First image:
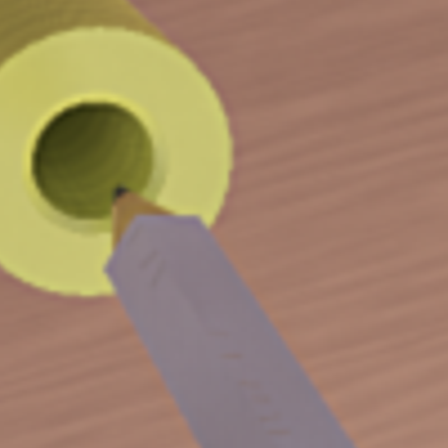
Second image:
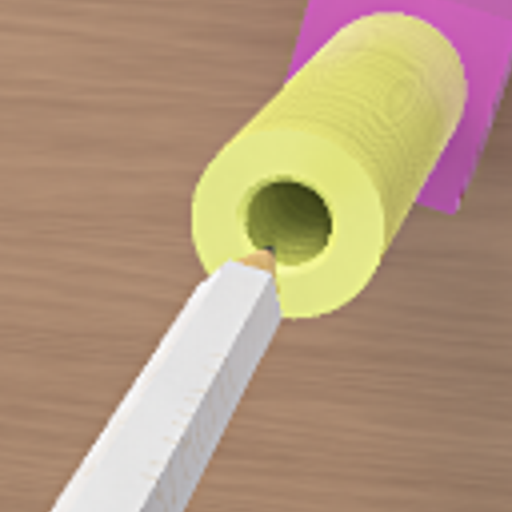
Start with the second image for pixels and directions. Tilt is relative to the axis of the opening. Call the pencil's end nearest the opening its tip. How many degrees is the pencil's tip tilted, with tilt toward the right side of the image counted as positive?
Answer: -3°
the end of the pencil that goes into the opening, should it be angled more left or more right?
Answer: right
